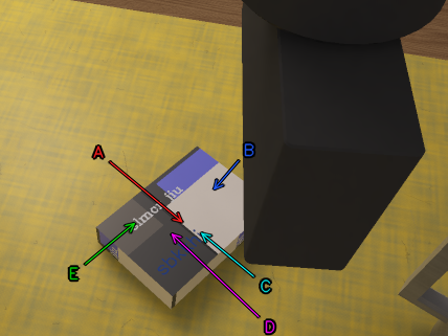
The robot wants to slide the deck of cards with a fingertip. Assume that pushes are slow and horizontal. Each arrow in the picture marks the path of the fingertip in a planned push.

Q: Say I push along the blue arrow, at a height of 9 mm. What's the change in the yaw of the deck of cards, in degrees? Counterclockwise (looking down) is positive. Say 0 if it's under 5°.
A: 0
